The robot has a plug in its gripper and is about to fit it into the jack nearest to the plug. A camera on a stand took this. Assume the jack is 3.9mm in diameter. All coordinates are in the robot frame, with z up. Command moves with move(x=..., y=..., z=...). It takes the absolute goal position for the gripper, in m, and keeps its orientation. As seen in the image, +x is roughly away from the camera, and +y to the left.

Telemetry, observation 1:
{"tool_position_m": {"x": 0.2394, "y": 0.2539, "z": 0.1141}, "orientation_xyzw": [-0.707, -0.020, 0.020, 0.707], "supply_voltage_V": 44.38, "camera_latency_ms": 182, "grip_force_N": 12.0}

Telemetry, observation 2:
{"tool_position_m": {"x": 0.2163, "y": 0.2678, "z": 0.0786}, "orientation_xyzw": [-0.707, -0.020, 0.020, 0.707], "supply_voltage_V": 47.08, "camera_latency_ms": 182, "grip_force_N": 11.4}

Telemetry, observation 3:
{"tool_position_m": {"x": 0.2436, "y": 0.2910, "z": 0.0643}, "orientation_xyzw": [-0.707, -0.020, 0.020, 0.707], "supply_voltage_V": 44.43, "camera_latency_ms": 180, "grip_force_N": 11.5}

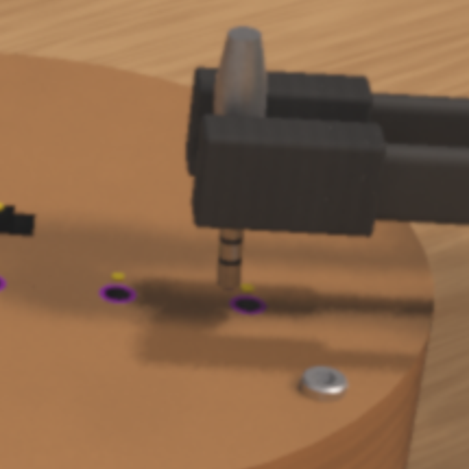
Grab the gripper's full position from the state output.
{"x": 0.2436, "y": 0.2910, "z": 0.0643}
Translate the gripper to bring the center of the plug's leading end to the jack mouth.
move(x=0.2471, y=0.2875, z=0.0592)
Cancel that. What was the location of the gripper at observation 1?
{"x": 0.2394, "y": 0.2539, "z": 0.1141}
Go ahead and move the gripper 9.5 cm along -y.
move(x=0.2436, y=0.1960, z=0.0643)
